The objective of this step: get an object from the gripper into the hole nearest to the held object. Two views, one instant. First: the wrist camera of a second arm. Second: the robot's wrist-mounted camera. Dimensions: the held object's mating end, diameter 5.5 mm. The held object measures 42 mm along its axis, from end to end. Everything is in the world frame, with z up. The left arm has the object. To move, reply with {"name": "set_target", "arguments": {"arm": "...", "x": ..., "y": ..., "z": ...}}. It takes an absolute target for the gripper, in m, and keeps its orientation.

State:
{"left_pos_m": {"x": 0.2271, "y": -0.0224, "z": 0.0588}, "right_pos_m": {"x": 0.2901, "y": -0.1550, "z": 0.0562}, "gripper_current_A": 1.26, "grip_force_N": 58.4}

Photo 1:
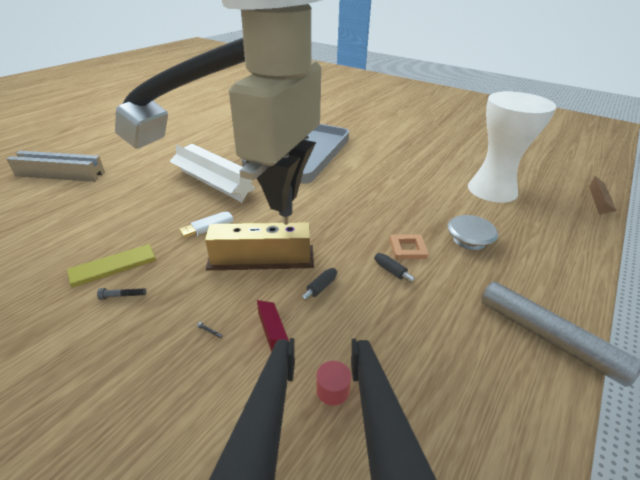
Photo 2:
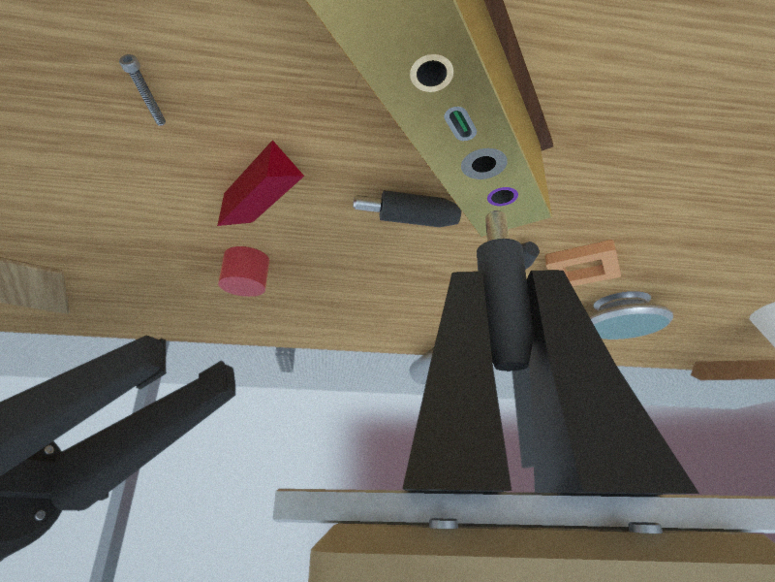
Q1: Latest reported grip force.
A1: 58.4 N

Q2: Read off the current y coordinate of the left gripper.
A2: -0.0224

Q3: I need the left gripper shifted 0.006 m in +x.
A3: {"name": "set_target", "arguments": {"arm": "left", "x": 0.2331, "y": -0.0224, "z": 0.0588}}
